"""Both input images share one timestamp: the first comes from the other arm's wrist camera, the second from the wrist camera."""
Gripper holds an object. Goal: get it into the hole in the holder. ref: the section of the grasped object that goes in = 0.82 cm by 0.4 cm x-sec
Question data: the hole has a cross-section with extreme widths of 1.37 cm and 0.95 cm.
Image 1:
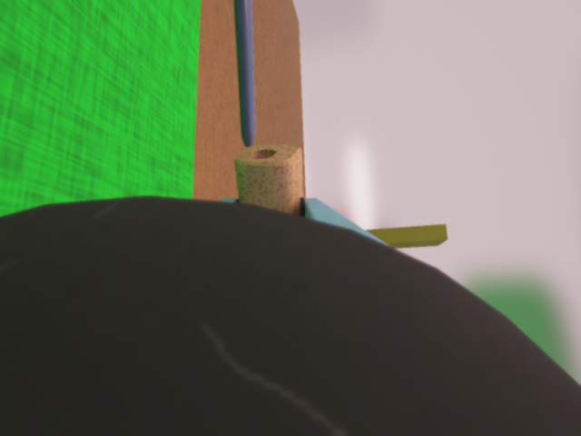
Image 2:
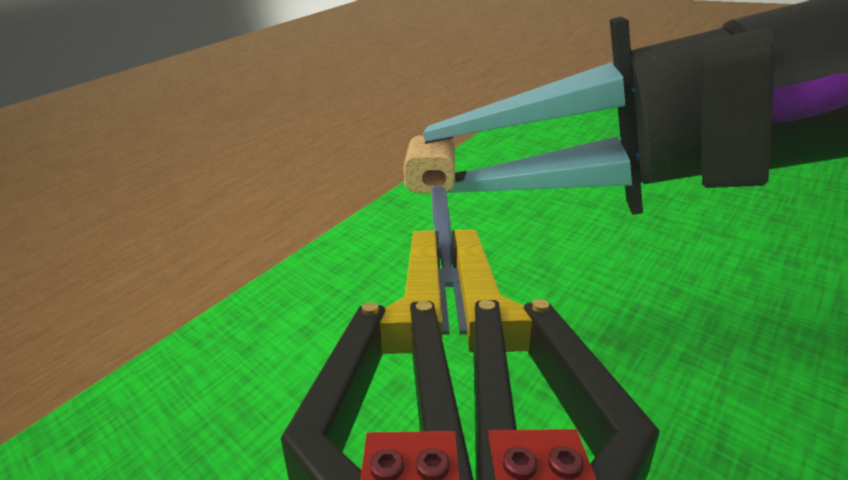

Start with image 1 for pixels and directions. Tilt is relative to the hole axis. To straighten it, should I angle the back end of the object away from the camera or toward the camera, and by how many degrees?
Away from the camera, 5.1 degrees
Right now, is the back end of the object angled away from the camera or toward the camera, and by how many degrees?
Toward the camera, 5.1 degrees
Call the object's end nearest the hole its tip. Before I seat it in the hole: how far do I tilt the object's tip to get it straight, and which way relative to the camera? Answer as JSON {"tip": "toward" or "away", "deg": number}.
{"tip": "toward", "deg": 5.1}
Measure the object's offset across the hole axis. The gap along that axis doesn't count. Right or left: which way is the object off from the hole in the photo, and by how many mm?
Left, 4.9 mm
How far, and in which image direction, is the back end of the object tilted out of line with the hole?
3.2° to the right
